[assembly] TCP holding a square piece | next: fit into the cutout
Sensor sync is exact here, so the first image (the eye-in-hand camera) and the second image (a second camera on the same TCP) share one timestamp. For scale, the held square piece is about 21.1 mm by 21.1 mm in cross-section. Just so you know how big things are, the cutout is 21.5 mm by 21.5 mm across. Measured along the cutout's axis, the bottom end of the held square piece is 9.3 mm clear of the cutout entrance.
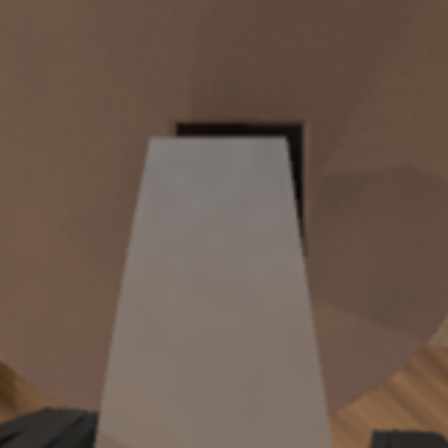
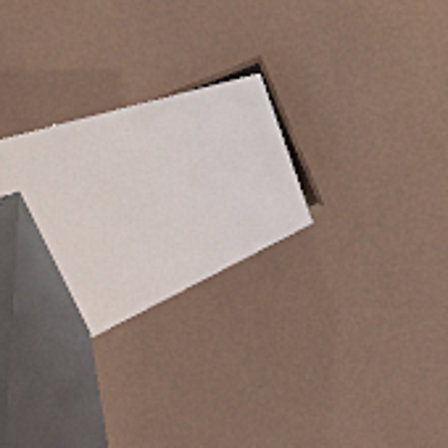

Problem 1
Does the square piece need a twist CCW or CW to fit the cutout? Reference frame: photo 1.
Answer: It needs a 1.7° twist CCW.

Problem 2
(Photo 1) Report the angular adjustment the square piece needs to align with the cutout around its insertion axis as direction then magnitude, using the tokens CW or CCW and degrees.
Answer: CCW 1.7

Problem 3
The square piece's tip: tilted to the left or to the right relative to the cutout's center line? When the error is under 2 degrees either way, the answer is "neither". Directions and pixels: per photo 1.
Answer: left

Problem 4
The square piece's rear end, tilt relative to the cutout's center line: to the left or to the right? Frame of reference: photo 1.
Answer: right

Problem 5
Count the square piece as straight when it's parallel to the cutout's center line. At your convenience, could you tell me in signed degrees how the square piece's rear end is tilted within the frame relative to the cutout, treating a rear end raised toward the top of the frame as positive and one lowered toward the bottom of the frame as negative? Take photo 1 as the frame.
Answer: -7.9°
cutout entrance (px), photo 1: [238, 188]
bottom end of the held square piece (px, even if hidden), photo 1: [218, 200]
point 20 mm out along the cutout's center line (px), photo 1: [216, 217]
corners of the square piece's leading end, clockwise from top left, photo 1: [153, 140], [283, 139], [280, 258], [156, 259]
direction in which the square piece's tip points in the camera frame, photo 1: [-0.20, -0.45, 0.87]
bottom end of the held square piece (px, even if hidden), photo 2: [219, 171]
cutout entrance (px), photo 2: [218, 162]
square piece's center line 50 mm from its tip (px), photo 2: [49, 235]
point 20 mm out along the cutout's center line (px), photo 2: [192, 192]
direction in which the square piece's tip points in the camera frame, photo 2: [0.27, -0.23, 0.94]
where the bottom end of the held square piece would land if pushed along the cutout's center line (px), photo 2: [230, 158]
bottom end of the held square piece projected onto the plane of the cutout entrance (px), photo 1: [228, 187]

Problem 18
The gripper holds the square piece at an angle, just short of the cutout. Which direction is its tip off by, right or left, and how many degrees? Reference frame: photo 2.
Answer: Right, 12.0 degrees

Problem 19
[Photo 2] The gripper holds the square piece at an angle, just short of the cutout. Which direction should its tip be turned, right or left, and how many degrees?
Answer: Left, 12.0 degrees
